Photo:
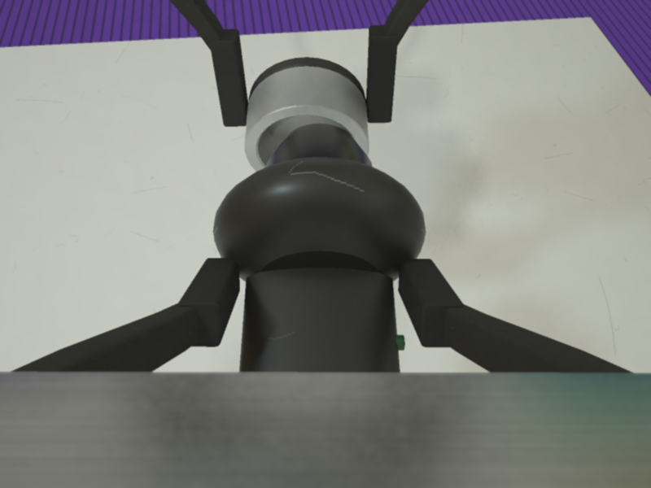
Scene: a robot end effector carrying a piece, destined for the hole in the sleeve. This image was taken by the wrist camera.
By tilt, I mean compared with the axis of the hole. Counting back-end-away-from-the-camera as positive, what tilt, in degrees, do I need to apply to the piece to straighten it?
-2 degrees
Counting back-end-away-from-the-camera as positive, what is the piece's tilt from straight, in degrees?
2 degrees
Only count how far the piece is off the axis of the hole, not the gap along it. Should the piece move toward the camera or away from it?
away
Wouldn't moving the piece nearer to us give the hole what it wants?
No
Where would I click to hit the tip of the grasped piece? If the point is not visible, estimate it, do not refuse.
[319, 148]
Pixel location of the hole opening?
[306, 152]
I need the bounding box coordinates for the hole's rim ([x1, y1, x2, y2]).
[257, 116, 355, 182]
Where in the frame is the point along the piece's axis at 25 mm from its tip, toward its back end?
[319, 217]
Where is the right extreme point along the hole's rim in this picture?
[355, 152]
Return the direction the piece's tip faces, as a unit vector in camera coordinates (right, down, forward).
[0.00, -0.87, 0.50]
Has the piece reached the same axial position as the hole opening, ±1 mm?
no
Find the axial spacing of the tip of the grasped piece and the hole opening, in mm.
17.4
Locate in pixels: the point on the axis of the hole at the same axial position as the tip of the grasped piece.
[306, 191]
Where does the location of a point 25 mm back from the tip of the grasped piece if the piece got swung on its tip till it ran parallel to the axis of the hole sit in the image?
[319, 215]
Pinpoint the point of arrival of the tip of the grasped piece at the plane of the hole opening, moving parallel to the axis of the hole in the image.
[319, 108]
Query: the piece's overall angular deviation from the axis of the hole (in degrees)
2
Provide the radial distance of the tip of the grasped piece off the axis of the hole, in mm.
21.5
